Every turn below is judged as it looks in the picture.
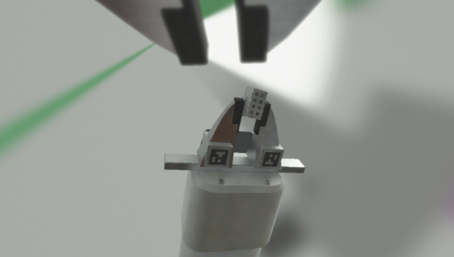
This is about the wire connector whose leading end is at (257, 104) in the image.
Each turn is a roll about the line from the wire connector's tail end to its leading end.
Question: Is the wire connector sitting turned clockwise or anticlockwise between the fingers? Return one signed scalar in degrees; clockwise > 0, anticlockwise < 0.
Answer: 9
